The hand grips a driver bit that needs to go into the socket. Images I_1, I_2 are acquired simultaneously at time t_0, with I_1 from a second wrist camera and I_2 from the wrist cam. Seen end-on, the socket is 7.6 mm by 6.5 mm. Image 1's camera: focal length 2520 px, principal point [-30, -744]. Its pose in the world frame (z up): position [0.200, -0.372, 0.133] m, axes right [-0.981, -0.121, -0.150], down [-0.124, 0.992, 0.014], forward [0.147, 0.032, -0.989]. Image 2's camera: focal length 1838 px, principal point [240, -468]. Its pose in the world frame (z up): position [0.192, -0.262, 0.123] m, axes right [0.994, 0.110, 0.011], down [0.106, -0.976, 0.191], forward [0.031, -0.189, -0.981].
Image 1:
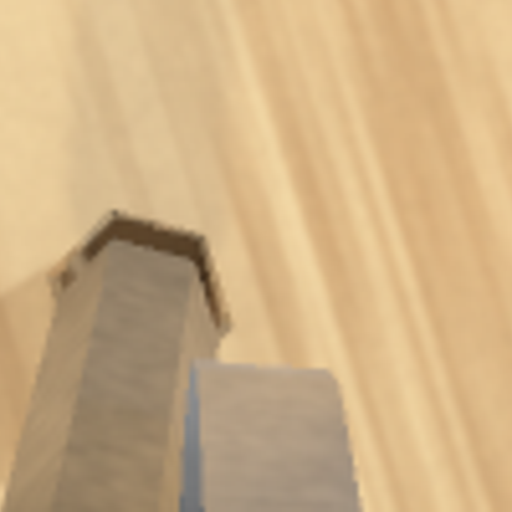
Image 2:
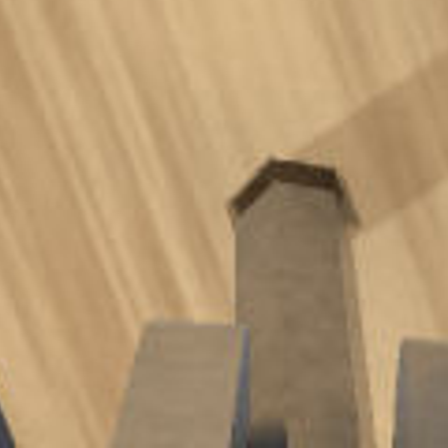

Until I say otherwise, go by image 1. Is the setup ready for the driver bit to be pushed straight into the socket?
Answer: Yes. It's lined up and straight, so slide it straight in.
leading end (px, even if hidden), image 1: [139, 314]
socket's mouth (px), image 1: [139, 302]
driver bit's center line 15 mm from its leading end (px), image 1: [107, 484]
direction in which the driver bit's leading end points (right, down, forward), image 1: [0.15, -0.01, 0.99]
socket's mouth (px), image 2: [293, 216]
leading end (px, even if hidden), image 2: [293, 229]
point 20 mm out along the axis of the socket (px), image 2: [309, 439]
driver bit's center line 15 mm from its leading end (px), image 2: [303, 392]
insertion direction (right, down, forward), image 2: [-0.01, -0.19, 0.98]
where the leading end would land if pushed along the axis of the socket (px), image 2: [292, 216]
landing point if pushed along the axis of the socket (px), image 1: [141, 301]
